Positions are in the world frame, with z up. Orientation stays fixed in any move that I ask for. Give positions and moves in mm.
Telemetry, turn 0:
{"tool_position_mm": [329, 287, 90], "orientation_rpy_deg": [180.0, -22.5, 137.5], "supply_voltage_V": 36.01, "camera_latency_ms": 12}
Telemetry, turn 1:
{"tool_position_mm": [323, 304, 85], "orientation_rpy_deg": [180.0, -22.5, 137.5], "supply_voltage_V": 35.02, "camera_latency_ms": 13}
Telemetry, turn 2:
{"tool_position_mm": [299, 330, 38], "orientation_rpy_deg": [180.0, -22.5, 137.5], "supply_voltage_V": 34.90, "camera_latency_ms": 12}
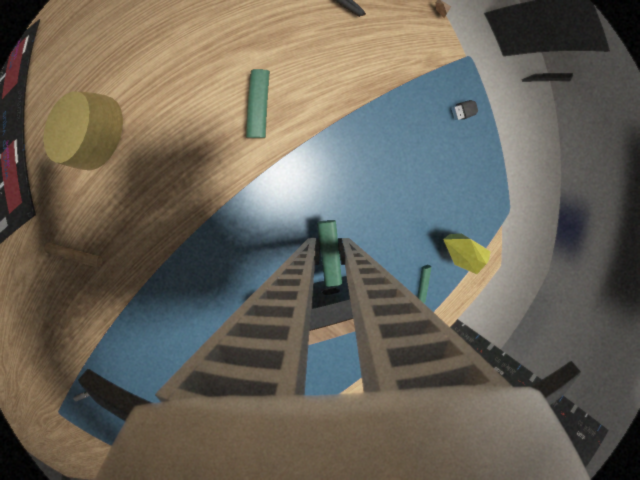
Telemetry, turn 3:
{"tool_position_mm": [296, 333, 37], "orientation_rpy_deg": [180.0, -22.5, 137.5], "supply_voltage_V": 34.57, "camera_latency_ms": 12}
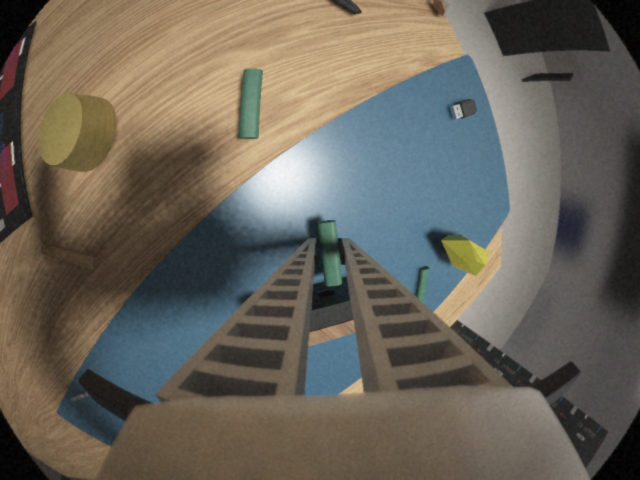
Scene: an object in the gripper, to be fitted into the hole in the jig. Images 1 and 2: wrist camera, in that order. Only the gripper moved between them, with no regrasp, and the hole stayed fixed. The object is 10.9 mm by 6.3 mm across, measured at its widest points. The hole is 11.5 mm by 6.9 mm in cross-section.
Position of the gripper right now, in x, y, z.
[296, 333, 37]
